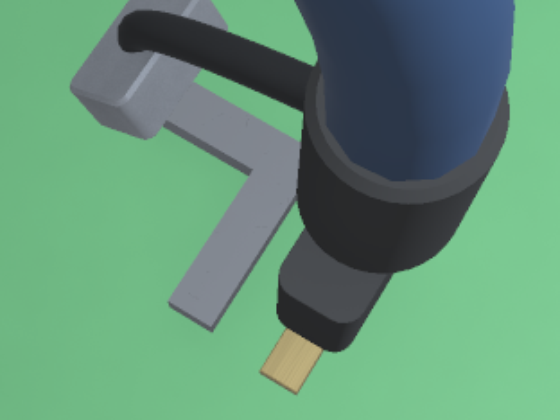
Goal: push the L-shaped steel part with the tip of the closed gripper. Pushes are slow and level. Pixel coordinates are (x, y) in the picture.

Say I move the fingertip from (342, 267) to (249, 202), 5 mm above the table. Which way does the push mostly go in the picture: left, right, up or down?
left

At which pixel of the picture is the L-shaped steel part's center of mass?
(228, 184)

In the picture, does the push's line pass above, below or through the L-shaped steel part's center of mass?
Through it

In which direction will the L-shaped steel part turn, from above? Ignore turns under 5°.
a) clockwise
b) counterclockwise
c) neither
c
